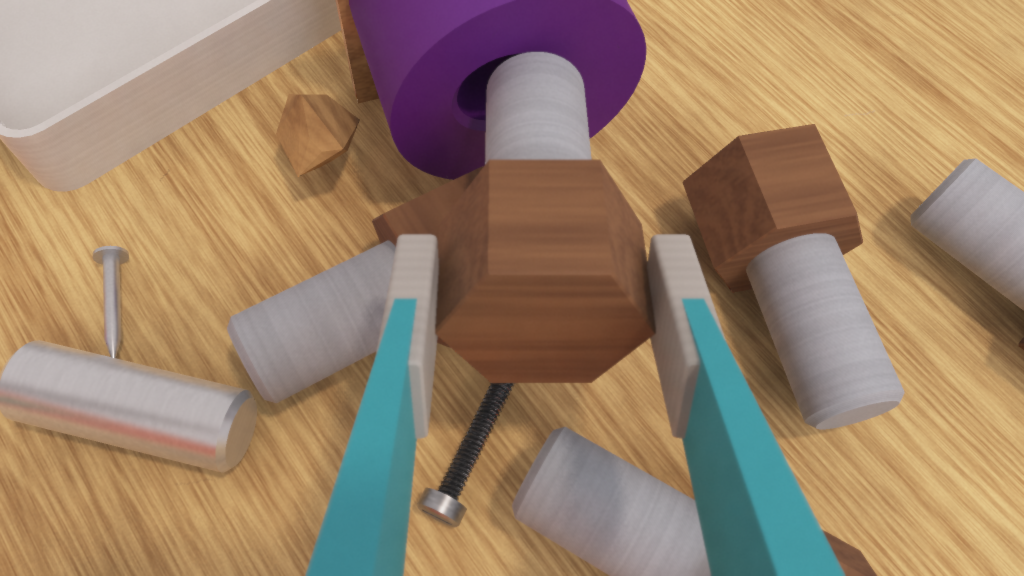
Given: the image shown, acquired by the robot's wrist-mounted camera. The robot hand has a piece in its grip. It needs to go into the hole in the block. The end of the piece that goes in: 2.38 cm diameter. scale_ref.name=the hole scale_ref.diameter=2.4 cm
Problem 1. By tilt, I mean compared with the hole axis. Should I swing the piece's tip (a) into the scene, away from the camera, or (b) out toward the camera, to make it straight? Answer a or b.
b
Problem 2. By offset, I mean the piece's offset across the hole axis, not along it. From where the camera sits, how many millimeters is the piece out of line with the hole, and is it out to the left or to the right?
7.4 mm, to the right
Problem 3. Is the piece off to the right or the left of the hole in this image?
The right
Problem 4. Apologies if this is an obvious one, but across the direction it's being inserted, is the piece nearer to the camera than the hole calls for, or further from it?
nearer
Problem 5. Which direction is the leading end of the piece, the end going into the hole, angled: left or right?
right
